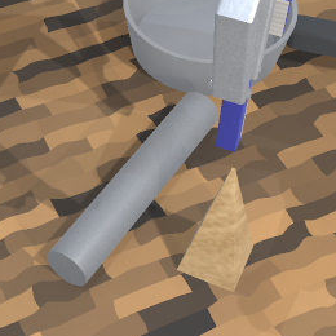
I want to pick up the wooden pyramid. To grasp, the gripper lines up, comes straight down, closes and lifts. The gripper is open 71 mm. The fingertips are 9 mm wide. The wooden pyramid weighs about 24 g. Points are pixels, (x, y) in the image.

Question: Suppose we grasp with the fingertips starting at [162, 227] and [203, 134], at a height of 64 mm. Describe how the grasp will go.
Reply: The fingers miss it, and close on air.
